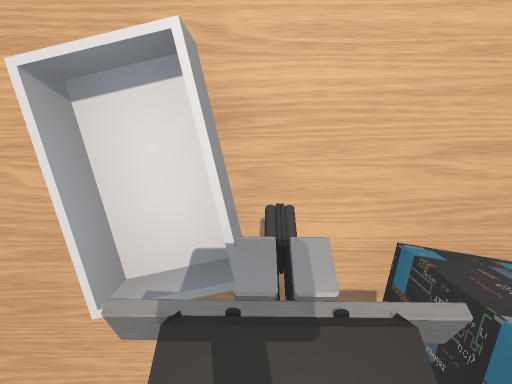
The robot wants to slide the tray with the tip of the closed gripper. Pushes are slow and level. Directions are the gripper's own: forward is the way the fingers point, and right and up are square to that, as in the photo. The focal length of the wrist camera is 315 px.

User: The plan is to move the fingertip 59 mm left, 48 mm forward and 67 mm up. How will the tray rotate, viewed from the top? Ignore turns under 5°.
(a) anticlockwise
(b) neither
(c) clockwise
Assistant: a
